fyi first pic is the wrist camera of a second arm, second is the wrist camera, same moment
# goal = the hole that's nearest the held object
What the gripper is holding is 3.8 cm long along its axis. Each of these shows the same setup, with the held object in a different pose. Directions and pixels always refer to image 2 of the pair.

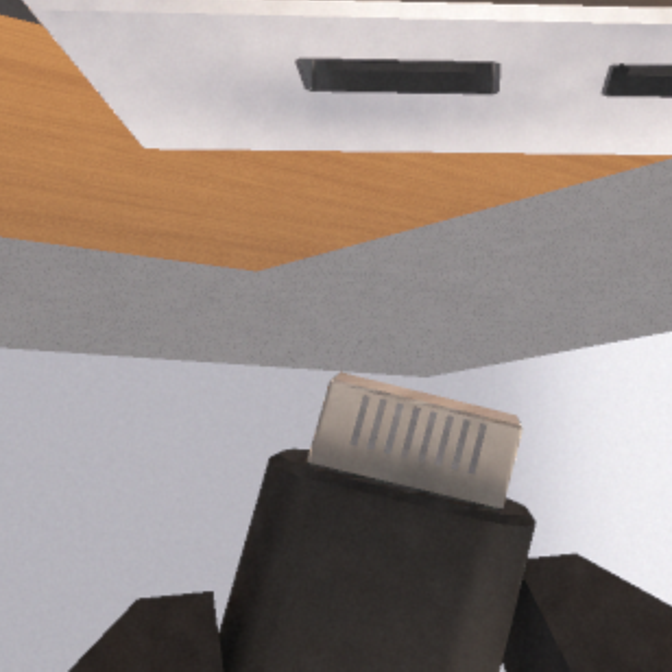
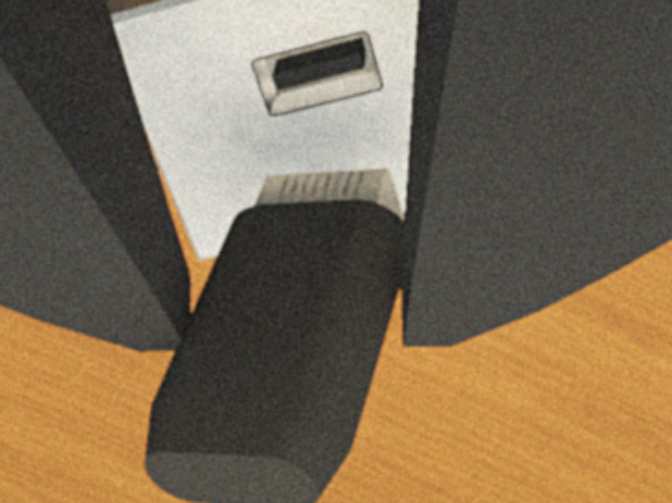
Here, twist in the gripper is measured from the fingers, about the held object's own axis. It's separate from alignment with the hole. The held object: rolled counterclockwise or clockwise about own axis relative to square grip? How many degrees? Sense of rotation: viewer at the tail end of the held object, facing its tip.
counterclockwise, 15°

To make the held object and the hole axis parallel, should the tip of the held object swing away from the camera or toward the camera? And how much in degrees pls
away, 16°

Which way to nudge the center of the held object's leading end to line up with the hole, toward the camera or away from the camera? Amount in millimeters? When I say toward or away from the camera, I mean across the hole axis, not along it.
toward, 3 mm
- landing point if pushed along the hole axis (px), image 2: (349, 104)
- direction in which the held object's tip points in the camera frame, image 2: [0.25, -0.77, 0.59]

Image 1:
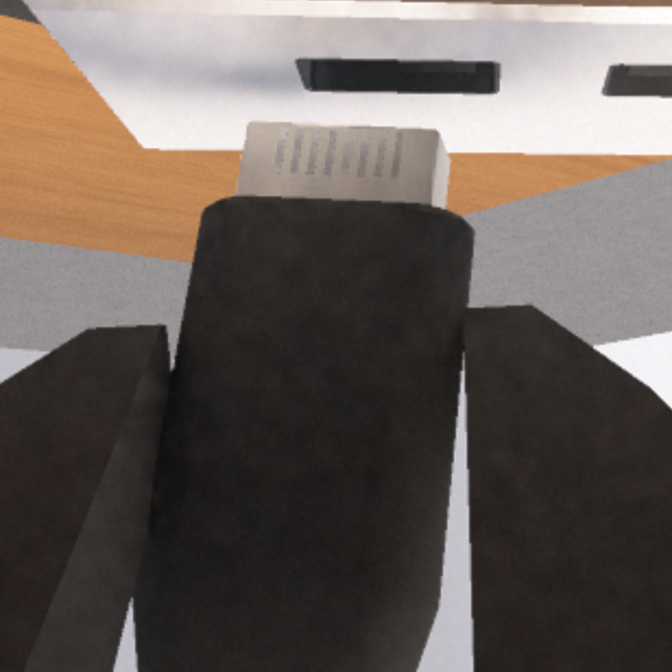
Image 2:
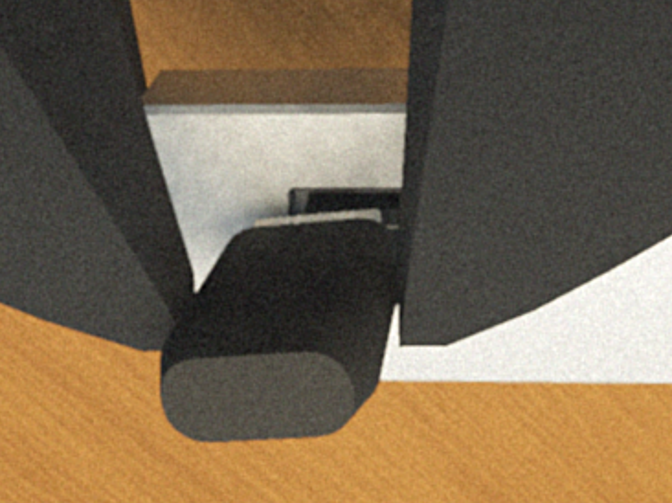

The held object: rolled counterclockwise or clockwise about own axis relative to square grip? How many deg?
counterclockwise, 6°

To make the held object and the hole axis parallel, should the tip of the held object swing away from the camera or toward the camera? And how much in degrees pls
toward, 3°

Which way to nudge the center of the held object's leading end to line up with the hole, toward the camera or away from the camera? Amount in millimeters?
toward, 1 mm
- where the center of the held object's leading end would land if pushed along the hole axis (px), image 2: (323, 226)
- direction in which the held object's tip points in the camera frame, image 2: [0.13, -0.45, 0.88]
